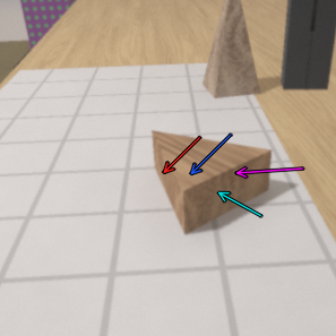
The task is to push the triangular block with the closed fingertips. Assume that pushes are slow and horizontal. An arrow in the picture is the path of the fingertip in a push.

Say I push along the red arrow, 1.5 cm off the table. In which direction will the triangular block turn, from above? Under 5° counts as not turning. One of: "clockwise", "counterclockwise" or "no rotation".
counterclockwise
